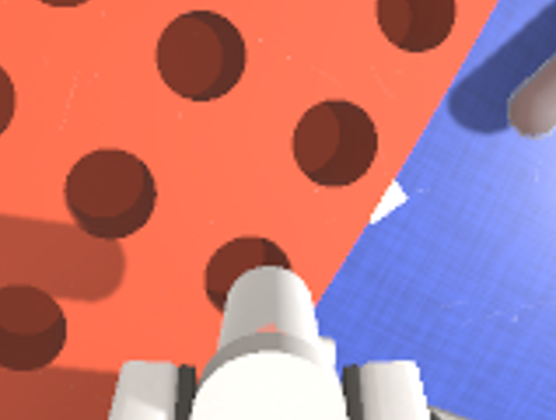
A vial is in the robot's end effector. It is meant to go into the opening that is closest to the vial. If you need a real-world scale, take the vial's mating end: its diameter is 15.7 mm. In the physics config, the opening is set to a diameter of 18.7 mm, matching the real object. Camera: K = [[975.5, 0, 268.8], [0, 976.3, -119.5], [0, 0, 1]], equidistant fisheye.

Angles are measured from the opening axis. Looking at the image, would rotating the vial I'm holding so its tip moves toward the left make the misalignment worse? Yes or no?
No
